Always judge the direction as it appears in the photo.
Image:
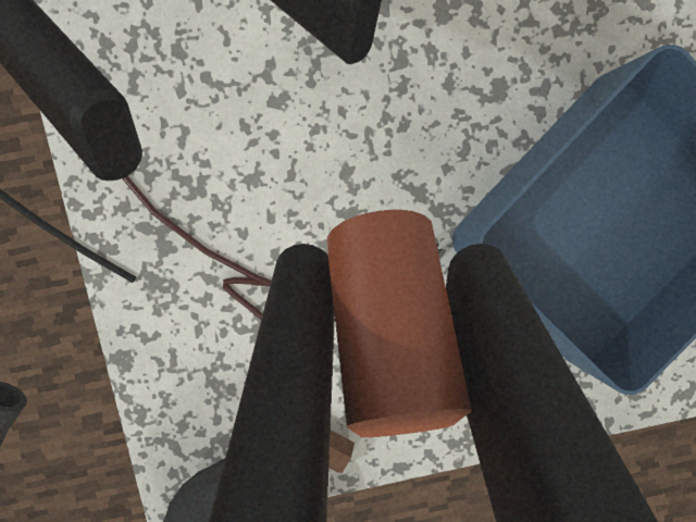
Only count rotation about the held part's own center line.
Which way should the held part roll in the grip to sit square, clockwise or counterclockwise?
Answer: Clockwise
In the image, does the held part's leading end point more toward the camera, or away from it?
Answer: Away
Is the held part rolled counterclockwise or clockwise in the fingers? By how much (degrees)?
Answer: Counterclockwise, 6°
